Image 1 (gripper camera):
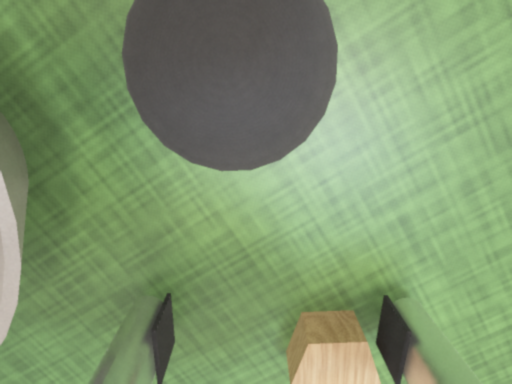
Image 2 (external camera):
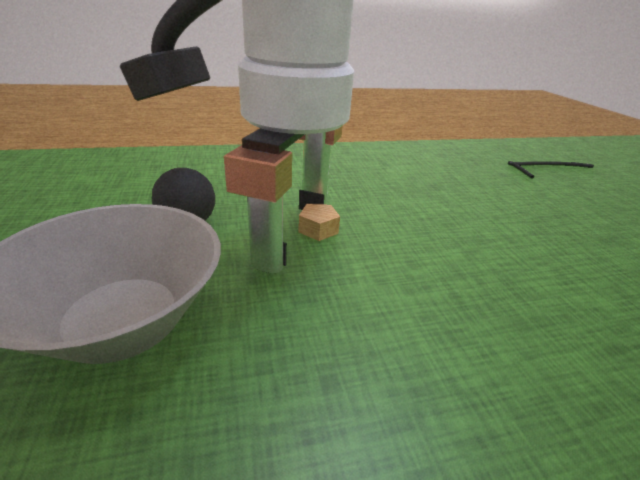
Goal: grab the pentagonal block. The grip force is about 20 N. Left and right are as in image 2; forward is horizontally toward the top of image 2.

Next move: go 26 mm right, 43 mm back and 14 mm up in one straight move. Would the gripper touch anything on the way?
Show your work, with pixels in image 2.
Path of the gripper's tip: (293, 234) to (327, 251)
Height above the table: 4 mm to 18 mm
After 6 mm, a finger hits the pentagonal block at (326, 205).
Answer: Yes
